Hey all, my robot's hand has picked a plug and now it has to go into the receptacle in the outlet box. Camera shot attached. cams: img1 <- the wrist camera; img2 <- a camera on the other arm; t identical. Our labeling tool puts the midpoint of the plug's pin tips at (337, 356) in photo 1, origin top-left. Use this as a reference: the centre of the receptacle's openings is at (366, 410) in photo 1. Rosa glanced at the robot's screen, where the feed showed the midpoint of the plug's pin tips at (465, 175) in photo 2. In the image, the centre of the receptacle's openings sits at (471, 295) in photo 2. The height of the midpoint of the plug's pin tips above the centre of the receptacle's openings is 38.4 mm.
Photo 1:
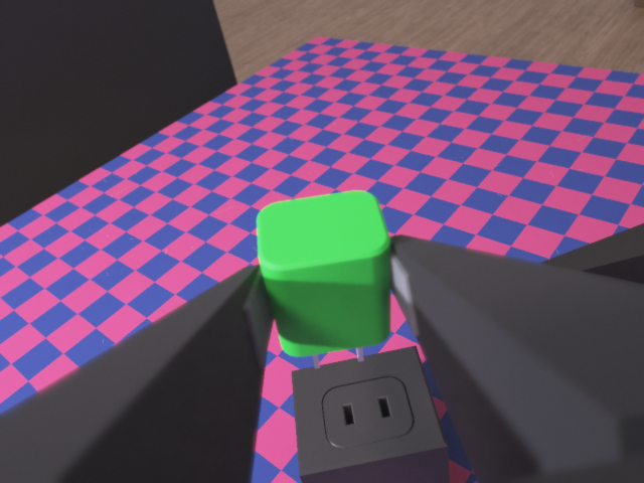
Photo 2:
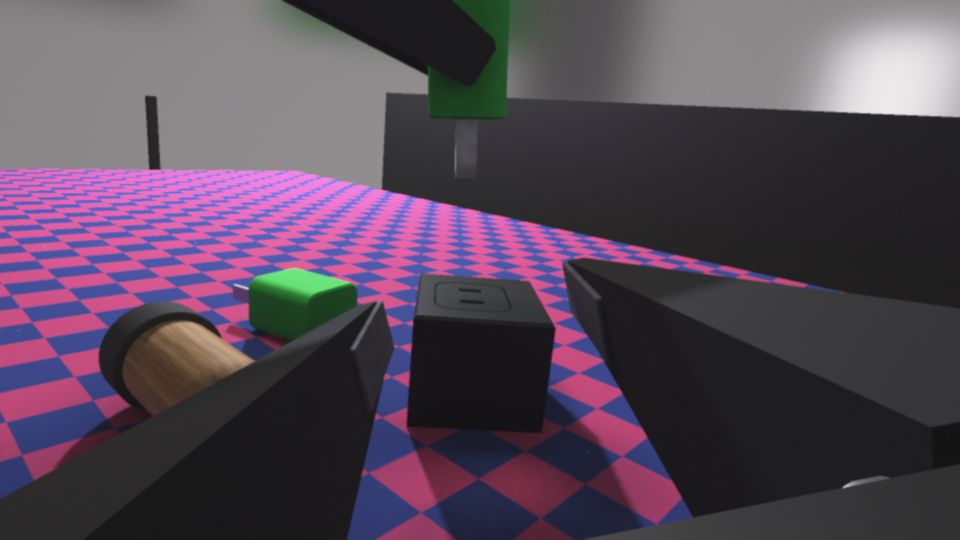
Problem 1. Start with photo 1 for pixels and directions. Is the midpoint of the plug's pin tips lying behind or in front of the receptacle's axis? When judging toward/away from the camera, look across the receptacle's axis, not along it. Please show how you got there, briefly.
Photo 1: lower end at (337, 356), receptacle at (366, 410)
Photo 2: lower end at (465, 175), receptacle at (471, 295)
Let g be the gap along the axis, d the offset away from photo 1's camera, and s the offset to the right in photo 1
s ≈ -4.8 mm
In photo 1 it looks 16.4 mm out along the axis: 0.54 g + 0.84 d + 0.02 s = 16.4
In photo 2 it looks 38.0 mm out along the axis: 0.96 g + 0.04 d - 0.29 s = 38.0
Solving: g = 38.3 mm, d = -5.0 mm
Answer: In front
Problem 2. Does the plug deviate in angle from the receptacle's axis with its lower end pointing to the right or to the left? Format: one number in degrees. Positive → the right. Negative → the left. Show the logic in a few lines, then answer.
Lower end at (337, 356)
50 mm back along its center line: (321, 231)
If it were straight, that would be at (303, 223)
The difference has a component of 15.6 px to the right
At about 4.36 px/mm, that's 15.6 / 4.36 = 3.6 mm
Its back end leans asin(3.6 / 50) = 4° that way, so its lower end points to the left
Answer: -4
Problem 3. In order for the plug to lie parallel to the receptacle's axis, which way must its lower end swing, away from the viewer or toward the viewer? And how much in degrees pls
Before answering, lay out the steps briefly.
If it were straight, the plug would be seen about 38° from end-on
It's seen about 34° from end-on
Its back end leans 38 - 34 = 4° toward the viewer, so its lower end points away from the viewer
Answer: 4° toward
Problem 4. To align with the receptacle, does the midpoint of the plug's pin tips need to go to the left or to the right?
Right
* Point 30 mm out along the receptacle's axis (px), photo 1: (354, 357)
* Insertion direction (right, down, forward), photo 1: [0.17, 0.75, 0.64]
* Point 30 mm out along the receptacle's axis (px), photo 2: (479, 205)
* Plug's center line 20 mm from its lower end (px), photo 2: (466, 110)
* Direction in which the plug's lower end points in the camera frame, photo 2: [-0.02, 0.94, 0.33]
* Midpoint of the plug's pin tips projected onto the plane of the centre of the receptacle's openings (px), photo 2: (455, 290)
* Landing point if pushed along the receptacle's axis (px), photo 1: (355, 426)
